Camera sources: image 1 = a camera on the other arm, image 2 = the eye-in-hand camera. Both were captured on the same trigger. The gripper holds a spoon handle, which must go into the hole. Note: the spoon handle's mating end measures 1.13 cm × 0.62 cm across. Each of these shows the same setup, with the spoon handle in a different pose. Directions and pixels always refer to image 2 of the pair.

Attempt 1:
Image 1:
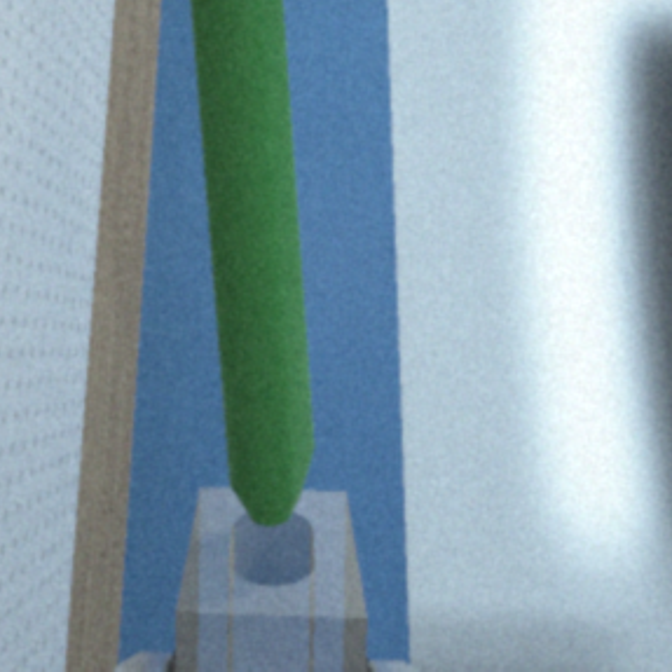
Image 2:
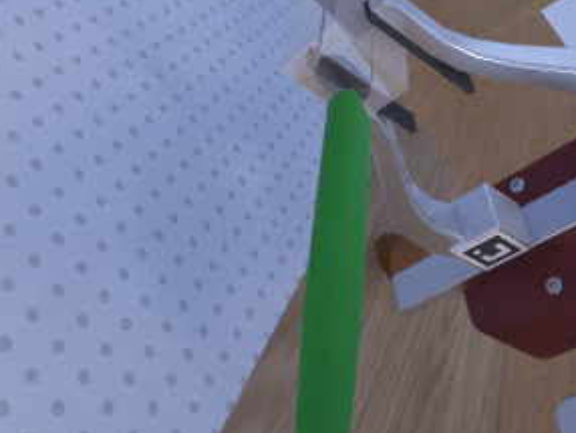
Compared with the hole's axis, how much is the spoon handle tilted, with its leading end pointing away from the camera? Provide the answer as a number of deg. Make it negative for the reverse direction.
-7
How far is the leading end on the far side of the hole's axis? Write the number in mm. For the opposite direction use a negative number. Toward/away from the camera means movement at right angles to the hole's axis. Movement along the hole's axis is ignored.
1.3
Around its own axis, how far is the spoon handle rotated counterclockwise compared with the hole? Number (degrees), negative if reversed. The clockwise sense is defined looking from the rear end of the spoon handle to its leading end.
-19
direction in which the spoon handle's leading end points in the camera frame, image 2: [0.16, -0.65, 0.74]

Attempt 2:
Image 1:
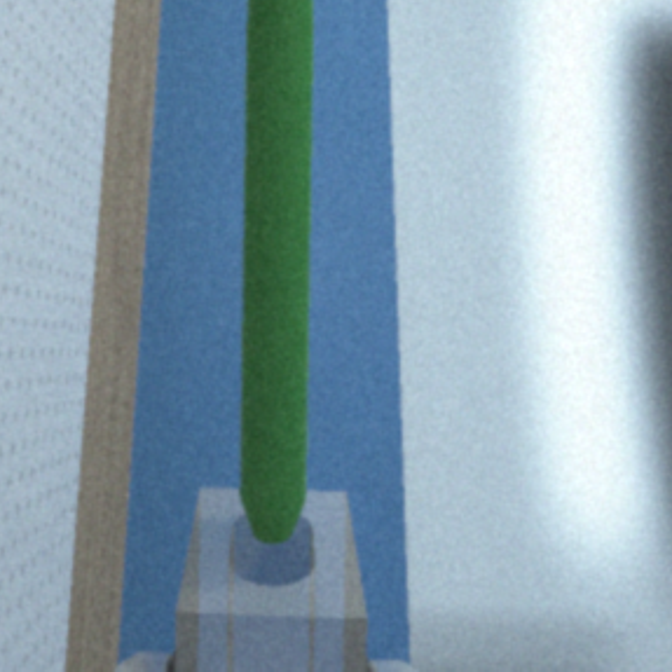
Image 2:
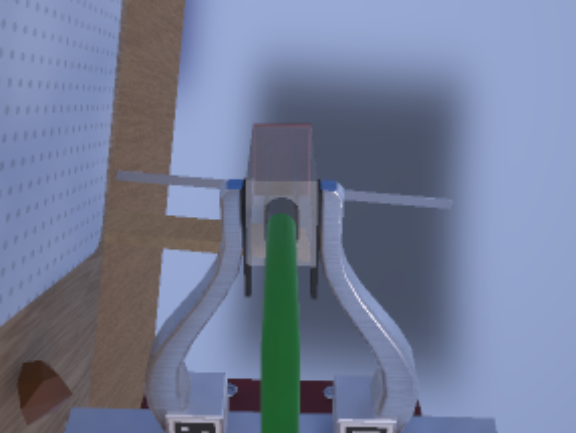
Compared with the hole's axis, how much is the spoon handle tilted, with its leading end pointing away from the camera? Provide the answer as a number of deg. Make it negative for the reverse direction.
0
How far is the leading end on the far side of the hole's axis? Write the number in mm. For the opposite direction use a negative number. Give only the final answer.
0.0
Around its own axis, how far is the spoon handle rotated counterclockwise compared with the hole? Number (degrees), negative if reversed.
0
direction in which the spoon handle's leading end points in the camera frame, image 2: [0.04, -0.26, 0.96]

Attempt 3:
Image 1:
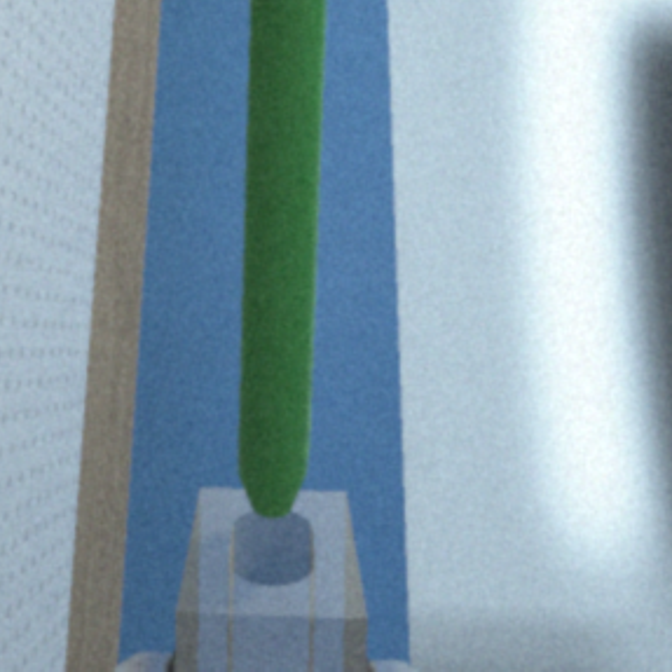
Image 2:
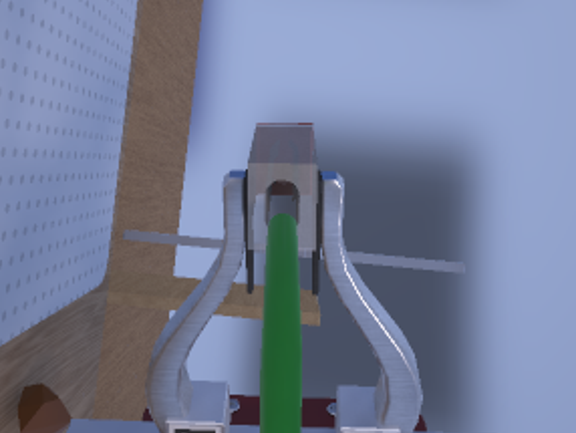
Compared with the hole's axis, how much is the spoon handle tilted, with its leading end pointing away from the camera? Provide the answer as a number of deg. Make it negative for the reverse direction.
-5
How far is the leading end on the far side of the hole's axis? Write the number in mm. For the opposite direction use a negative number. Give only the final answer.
2.6
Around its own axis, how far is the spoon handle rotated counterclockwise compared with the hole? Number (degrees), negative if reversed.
-5
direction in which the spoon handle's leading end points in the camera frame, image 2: [0.04, -0.26, 0.96]

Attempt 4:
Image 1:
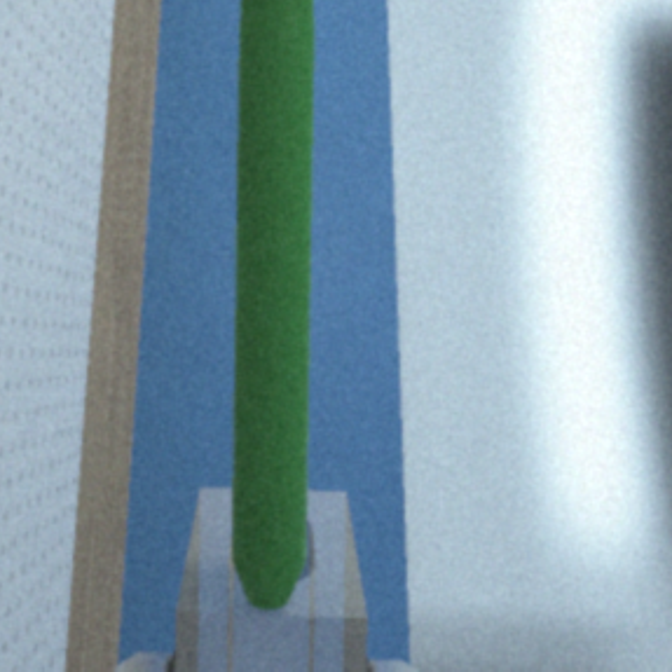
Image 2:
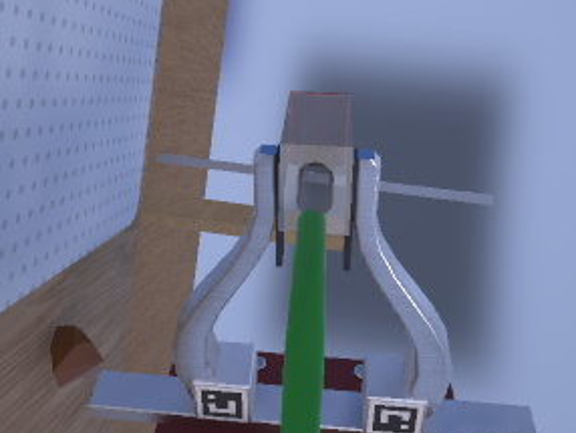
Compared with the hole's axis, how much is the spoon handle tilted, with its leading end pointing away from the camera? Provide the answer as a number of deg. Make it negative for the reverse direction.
0
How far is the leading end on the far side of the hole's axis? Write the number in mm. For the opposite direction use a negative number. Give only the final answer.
7.8
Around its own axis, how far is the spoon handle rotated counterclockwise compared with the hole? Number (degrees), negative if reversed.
1
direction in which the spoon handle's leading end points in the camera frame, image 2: [0.11, -0.28, 0.95]

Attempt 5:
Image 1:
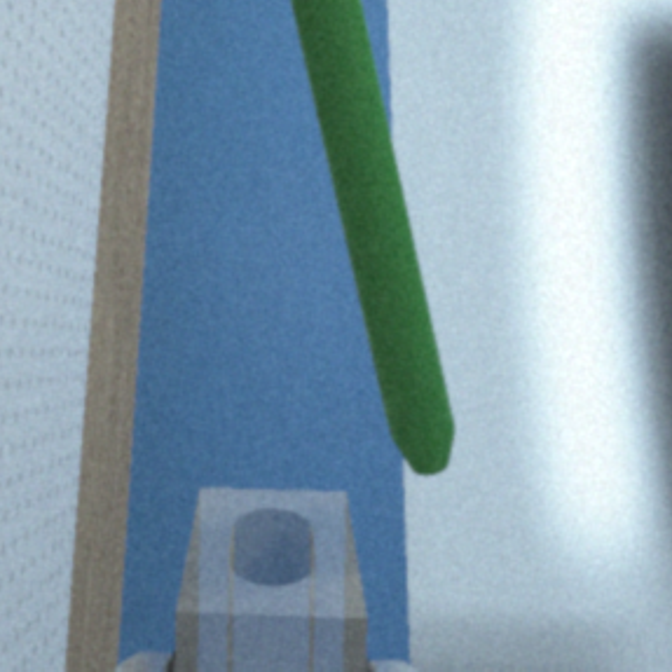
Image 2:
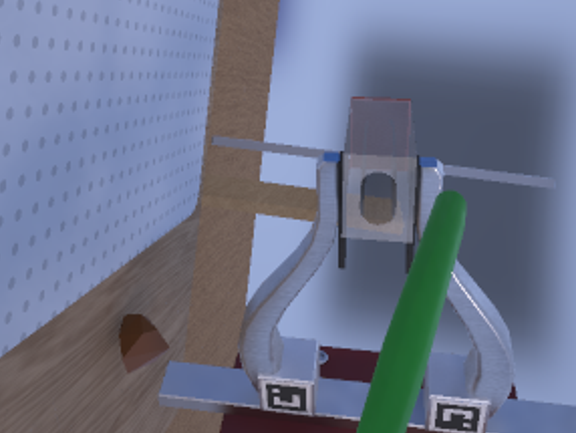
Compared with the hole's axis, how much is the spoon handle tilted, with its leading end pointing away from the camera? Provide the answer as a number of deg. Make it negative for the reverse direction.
-3
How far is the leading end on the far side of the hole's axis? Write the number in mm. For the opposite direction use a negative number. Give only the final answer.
-1.8
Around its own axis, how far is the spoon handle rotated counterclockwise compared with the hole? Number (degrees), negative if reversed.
-1
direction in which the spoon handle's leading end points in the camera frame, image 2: [0.41, -0.36, 0.84]

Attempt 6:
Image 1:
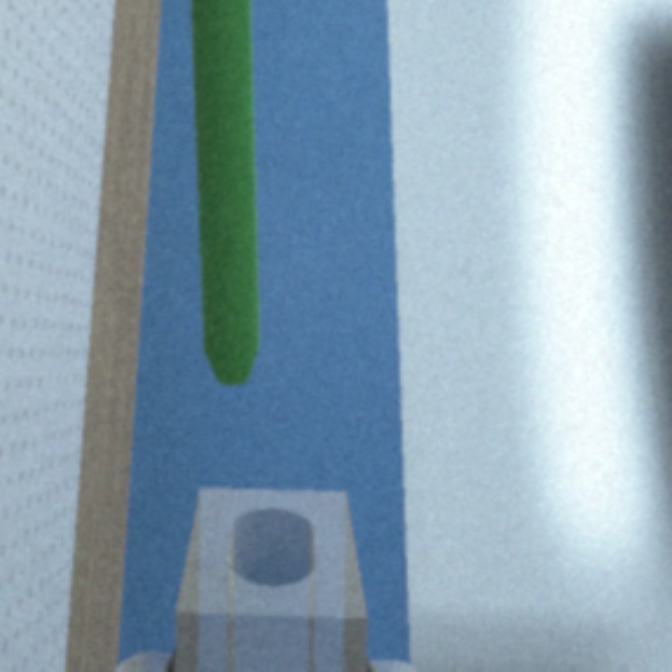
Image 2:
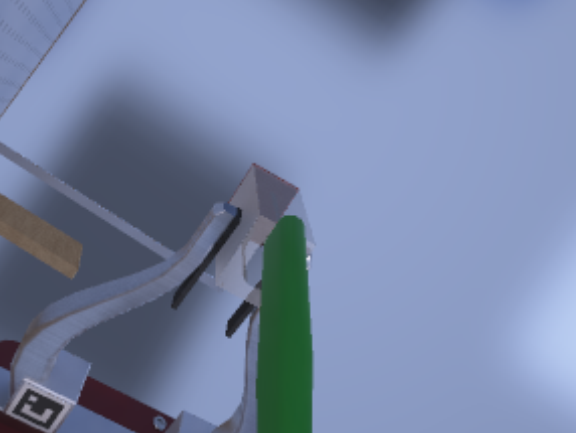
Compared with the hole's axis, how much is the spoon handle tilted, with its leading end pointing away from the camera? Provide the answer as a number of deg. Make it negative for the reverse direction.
-3
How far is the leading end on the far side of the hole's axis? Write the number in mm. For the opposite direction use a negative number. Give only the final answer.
-13.9
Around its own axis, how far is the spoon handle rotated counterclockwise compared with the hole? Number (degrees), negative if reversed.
0
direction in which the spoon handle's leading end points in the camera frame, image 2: [0.04, -0.26, 0.96]
